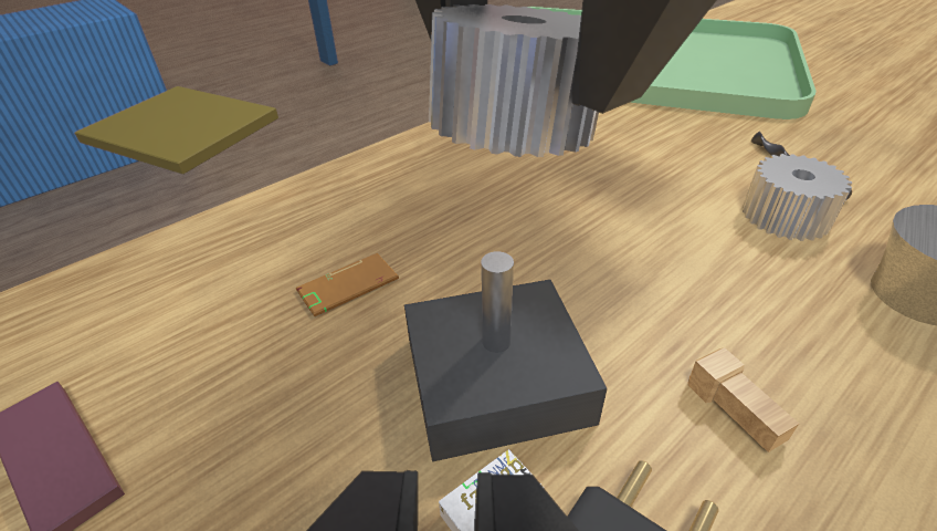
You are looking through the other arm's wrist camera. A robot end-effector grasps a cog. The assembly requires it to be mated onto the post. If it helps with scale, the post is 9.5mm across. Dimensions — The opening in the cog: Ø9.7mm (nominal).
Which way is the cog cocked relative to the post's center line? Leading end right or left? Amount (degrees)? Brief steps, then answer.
Leading end at (511, 125)
20 mm back along its center line: (521, 35)
If it were straight, that would be at (513, 38)
The difference has a component of 8.7 px right
At about 4.64 px/mm, that's 8.7 / 4.64 = 1.9 mm
Its top leans asin(1.9 / 20) = 5° that way, so its leading end points left
Answer: Left, 5°

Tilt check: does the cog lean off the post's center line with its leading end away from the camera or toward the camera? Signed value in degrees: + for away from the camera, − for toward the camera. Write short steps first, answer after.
If it were straight, the cog would be seen about 64° from end-on
It's seen about 72° from end-on
Its top leans 72 - 64 = 8° away from the camera, so its leading end points toward the camera
Answer: -8

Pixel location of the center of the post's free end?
(497, 261)

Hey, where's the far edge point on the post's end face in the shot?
(497, 251)

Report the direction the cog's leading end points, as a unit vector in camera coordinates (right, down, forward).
[-0.08, 0.83, 0.55]

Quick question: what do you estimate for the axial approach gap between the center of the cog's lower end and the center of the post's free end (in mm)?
43.4 mm

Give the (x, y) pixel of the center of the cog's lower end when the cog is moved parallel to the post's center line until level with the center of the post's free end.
(507, 264)
